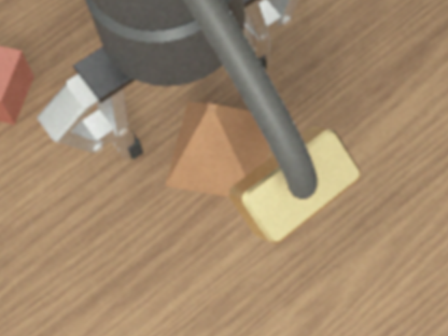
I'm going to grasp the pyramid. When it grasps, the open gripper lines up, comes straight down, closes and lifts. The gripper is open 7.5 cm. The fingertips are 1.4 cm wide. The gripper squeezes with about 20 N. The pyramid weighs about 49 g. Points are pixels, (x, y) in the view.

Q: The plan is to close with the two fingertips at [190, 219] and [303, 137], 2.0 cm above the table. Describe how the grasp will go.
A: It slips out of the fingers as they lift.
